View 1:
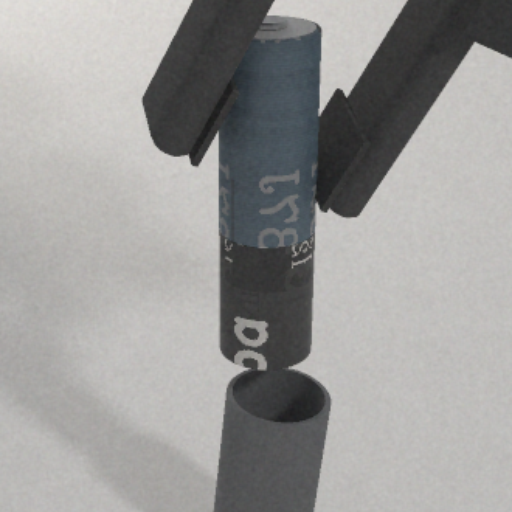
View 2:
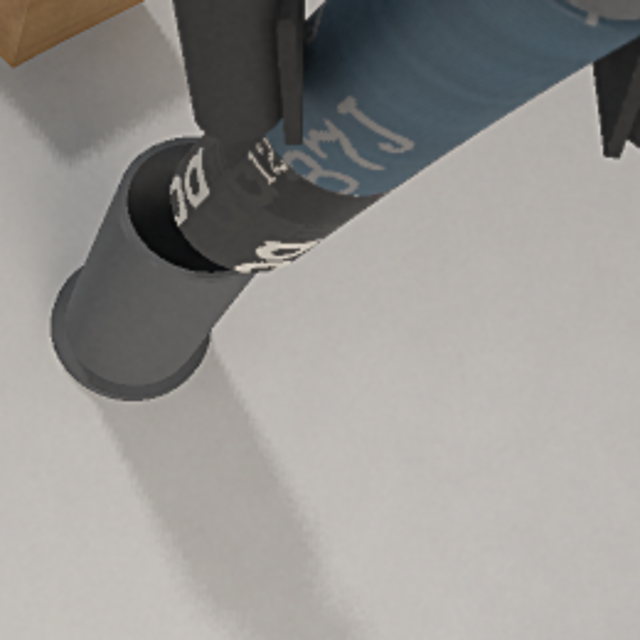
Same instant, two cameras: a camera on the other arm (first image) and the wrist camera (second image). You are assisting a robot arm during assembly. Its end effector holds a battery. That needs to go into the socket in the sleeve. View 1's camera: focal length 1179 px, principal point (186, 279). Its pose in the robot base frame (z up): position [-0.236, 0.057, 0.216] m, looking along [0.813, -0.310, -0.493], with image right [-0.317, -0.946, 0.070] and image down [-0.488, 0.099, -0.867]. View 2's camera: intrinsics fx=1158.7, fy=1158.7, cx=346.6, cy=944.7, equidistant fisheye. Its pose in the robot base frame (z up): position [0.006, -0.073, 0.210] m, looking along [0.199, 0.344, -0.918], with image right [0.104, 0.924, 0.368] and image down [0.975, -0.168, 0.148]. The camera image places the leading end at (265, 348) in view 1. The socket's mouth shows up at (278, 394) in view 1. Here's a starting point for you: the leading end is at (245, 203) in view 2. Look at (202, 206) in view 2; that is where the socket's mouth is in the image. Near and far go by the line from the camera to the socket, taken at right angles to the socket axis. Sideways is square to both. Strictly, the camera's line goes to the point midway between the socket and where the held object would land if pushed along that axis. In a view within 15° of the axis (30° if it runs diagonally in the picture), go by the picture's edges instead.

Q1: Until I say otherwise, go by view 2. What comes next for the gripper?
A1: Swing the battery's tail end 6 deg left and 2 deg away from the camera, pivoting on its leading end. Shift the battery 4 mm left and 2 mm away from the camera. Then push it straight in.
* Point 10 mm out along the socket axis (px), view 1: (284, 353)
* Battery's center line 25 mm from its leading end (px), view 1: (266, 234)
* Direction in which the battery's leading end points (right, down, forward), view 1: [0.02, 0.90, 0.44]
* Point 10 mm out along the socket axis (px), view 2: (225, 170)
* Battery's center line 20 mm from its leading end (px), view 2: (317, 137)
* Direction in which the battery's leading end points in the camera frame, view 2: [-0.43, -0.22, 0.87]
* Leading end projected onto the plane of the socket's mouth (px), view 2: (224, 233)
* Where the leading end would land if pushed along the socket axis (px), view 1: (260, 385)
